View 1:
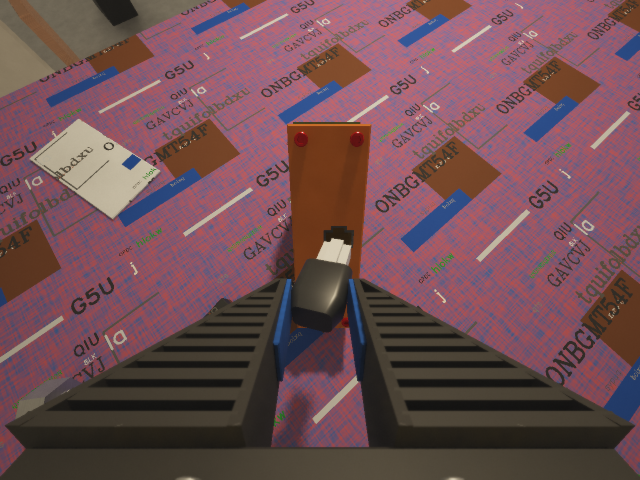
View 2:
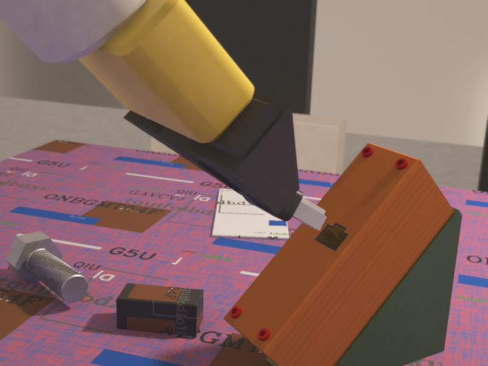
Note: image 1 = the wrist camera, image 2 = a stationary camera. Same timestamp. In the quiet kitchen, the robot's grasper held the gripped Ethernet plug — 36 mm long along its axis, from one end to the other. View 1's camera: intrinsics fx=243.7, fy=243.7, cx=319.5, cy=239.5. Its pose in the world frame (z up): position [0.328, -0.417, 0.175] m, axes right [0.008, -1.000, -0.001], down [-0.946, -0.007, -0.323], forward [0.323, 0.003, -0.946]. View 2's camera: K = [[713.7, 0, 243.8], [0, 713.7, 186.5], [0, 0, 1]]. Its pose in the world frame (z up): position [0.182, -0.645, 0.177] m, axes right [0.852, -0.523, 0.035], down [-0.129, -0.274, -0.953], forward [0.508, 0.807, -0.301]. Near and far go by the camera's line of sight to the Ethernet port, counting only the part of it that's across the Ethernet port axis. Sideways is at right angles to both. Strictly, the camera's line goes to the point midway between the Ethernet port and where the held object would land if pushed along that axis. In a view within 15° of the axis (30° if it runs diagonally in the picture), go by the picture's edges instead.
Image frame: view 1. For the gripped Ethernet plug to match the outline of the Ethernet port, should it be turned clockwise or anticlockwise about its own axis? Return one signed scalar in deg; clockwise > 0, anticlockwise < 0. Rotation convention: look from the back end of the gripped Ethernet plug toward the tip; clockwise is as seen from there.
0

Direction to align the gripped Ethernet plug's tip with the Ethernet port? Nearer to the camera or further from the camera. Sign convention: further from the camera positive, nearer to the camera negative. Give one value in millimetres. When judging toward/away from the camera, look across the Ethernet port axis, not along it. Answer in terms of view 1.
0.4

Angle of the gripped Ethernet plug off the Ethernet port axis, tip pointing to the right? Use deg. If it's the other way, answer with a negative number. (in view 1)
19

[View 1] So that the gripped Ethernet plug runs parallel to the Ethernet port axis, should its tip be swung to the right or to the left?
Left

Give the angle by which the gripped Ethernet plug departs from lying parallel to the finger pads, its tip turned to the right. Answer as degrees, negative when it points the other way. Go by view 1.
17

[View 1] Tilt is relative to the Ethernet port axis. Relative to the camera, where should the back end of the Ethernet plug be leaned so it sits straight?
Toward the camera

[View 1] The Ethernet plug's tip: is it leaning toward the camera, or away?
toward
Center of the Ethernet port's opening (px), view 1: [338, 239]
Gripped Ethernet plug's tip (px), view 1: [337, 249]
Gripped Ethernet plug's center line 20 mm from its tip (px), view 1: [325, 283]
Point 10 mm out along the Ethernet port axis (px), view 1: [340, 248]
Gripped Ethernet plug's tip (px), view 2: [317, 221]
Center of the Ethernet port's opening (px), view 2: [331, 237]
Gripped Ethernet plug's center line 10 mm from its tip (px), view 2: [298, 210]
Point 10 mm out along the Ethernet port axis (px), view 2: [319, 223]
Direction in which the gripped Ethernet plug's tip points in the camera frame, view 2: [0.81, 0.47, 0.34]
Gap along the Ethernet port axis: 10.7 mm
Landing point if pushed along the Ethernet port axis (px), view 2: [330, 236]
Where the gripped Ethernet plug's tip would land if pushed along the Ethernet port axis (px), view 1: [336, 238]
